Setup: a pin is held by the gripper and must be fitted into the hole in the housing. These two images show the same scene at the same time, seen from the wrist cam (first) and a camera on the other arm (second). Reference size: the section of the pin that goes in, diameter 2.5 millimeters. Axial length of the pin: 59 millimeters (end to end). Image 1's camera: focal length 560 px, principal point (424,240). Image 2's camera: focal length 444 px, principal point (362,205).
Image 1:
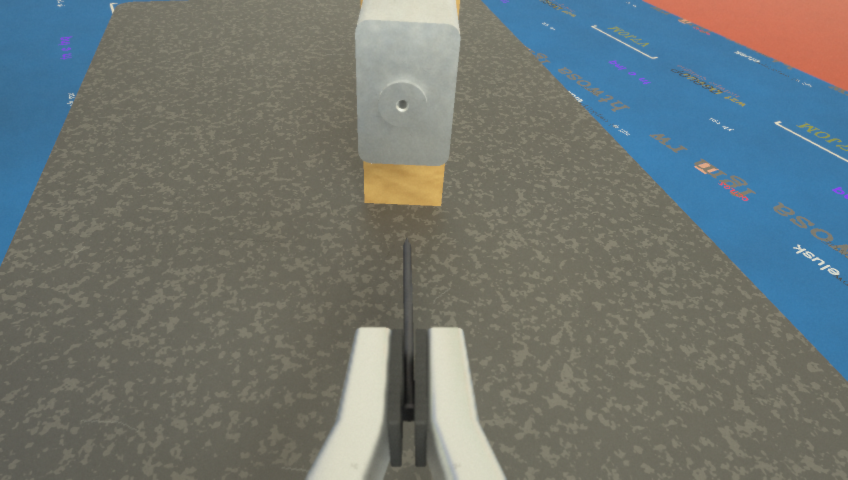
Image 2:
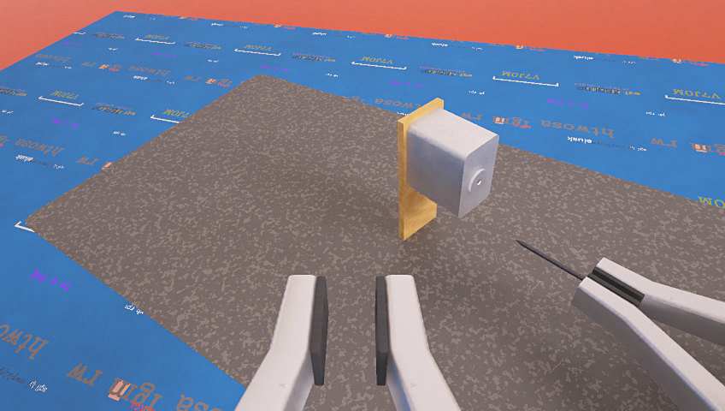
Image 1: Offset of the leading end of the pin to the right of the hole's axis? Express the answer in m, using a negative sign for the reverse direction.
0.0032

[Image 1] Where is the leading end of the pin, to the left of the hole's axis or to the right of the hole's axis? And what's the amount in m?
0.0032 m right
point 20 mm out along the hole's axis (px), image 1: (400,140)
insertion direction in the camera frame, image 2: [-0.66, -0.48, 0.57]

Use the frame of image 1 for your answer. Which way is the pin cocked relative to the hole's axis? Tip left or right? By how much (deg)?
2° left

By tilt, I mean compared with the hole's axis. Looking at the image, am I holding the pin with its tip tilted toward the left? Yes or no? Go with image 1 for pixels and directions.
Yes
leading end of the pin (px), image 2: (515,239)
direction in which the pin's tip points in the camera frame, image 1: [-0.03, -0.66, 0.75]
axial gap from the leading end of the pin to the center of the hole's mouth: 0.0274 m
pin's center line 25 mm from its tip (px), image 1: (407,300)
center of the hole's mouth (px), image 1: (402,105)
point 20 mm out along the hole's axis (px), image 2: (509,198)

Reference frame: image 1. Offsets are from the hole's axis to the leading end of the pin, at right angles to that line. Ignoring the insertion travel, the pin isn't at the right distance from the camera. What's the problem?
It's too far from the camera.
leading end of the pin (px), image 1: (406,238)
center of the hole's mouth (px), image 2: (479,181)
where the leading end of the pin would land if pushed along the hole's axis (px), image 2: (476,215)

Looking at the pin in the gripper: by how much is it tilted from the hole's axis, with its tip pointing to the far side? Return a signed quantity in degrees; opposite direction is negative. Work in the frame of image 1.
0
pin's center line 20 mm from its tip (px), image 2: (548,258)
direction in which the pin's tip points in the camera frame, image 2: [-0.69, -0.47, 0.55]
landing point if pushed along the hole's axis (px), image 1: (408,184)

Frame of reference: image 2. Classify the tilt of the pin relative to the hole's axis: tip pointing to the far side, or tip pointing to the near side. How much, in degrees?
2° to the near side

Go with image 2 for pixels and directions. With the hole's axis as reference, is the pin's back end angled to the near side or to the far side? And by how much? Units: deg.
2° to the far side

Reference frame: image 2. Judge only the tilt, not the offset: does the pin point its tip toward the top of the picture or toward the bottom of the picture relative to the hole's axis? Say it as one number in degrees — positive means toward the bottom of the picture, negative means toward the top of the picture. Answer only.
1
